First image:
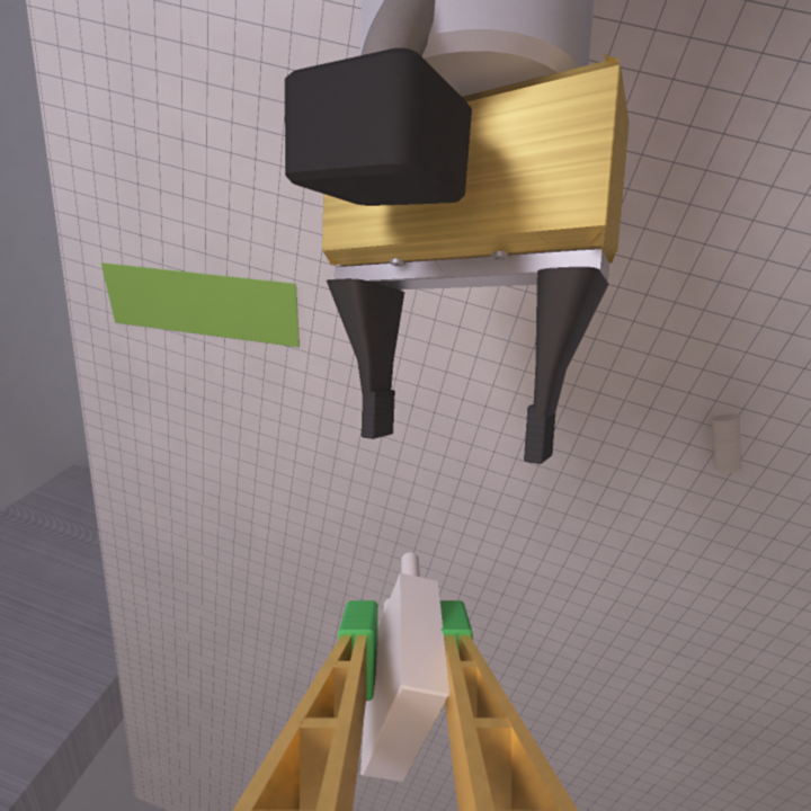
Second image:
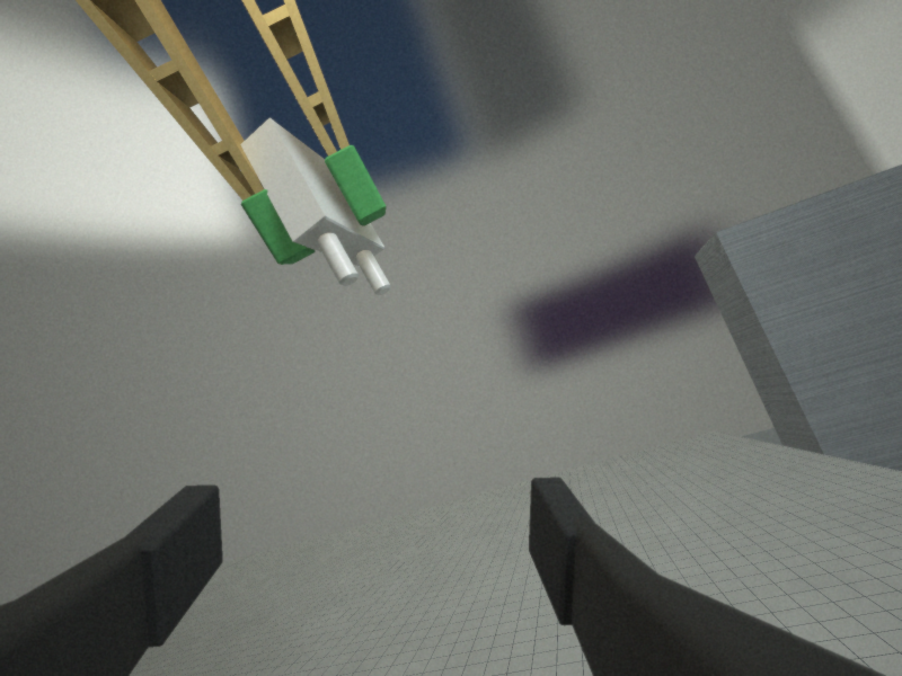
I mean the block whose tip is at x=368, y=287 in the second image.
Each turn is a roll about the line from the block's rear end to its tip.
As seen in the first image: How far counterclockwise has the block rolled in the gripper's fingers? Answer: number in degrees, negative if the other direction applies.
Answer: -17
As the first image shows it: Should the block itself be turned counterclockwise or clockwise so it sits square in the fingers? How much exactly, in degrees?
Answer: counterclockwise, 17°
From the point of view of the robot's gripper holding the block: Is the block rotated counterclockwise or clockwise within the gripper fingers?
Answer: clockwise
